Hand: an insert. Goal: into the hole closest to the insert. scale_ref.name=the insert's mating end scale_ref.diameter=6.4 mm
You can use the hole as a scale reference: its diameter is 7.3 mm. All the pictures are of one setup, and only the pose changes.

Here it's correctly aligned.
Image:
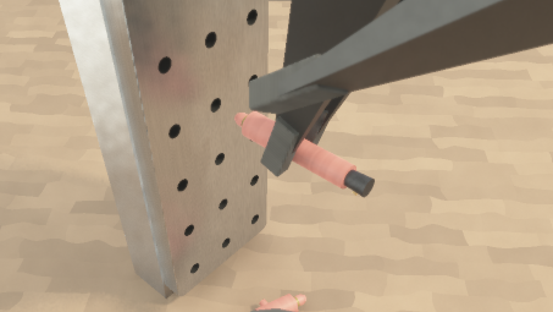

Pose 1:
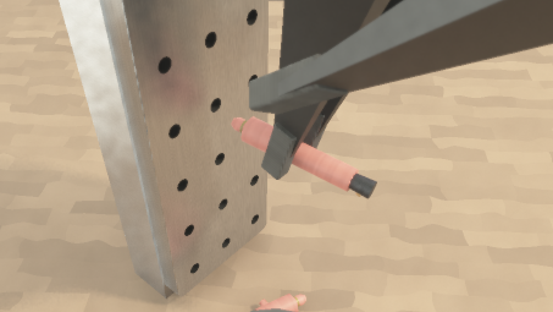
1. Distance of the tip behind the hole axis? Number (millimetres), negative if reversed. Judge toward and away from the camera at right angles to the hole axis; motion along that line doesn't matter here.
2.6
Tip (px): (233, 121)
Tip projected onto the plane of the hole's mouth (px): (215, 112)

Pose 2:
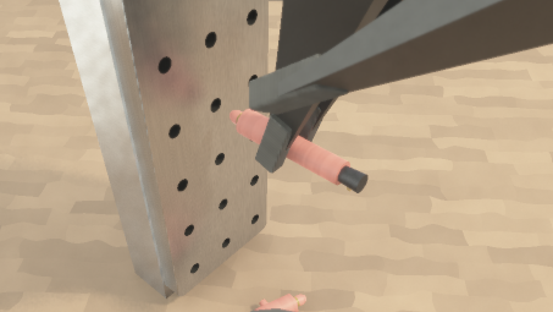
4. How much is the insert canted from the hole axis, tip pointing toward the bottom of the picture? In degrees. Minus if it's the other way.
0
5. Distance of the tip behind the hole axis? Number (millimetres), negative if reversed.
0.1
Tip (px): (232, 114)
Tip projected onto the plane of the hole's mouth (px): (215, 105)

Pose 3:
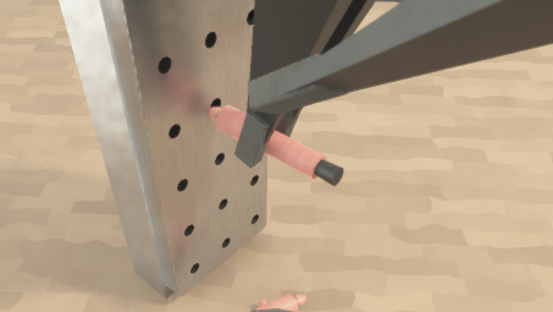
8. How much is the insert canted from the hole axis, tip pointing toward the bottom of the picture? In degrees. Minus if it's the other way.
1
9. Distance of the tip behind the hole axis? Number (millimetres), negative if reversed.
-0.7
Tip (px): (211, 111)
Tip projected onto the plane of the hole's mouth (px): (211, 111)

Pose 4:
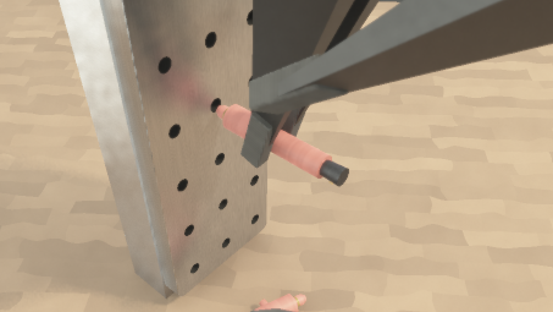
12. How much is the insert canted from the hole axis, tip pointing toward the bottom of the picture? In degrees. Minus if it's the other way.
0
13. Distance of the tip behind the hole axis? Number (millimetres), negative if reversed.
1.6
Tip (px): (219, 109)
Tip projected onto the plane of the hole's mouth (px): (216, 108)

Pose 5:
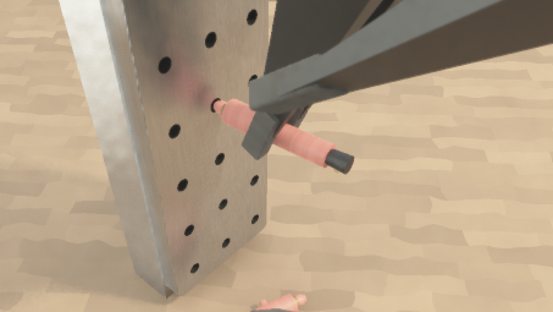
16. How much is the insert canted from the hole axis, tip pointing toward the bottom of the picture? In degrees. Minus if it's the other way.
3
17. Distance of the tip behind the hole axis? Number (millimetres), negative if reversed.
-0.1
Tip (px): (216, 105)
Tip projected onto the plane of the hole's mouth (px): (215, 104)

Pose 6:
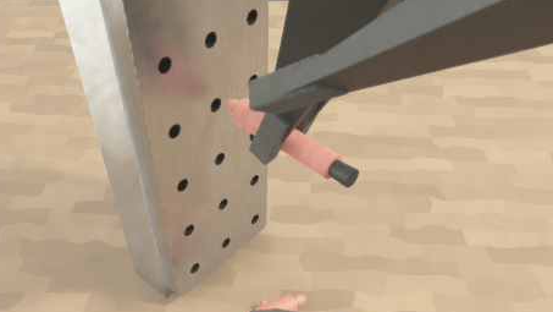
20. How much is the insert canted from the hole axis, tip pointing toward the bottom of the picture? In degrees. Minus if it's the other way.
-3
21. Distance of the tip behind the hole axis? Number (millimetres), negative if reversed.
-2.4
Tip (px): (228, 103)
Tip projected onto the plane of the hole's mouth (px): (216, 96)

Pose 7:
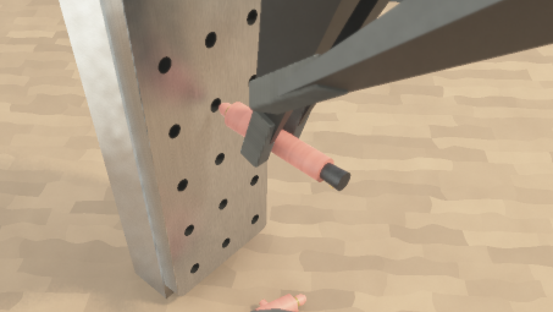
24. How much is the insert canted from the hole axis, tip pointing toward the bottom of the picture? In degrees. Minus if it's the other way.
-2
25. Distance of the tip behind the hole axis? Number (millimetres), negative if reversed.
-3.3
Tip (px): (221, 107)
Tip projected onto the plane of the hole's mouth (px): (212, 102)
